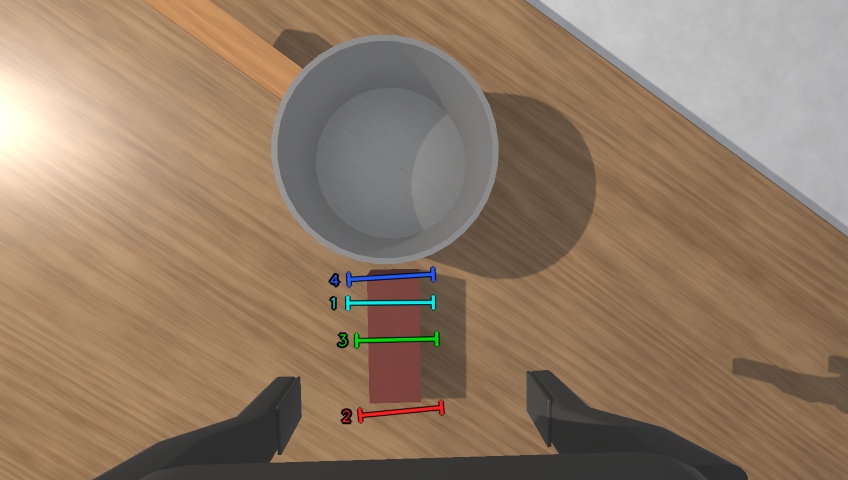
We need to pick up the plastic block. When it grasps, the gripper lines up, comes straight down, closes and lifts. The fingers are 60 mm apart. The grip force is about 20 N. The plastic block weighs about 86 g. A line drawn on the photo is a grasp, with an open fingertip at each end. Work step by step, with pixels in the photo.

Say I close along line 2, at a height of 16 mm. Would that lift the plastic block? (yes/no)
Open fingertips: (360, 415) and (441, 407)
Way in: clear.
Between the pads: nothing. They close 6 mm to the side of it.
Answer: no
